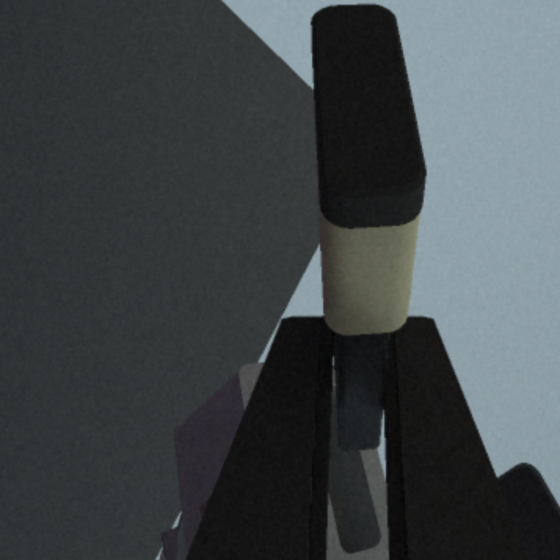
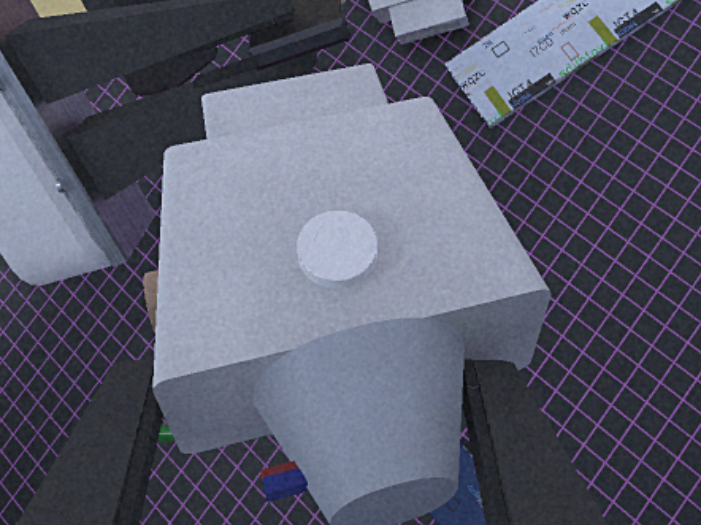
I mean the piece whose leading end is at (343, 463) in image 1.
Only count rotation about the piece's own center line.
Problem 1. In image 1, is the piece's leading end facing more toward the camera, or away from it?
toward

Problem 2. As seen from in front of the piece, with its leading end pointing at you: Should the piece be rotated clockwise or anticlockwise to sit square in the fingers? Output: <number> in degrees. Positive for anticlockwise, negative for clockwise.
3

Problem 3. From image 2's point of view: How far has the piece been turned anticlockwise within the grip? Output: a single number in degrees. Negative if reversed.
3

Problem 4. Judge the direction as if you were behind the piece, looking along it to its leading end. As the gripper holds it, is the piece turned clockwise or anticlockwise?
anticlockwise

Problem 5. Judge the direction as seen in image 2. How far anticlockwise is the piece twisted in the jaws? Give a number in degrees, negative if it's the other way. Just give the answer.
3
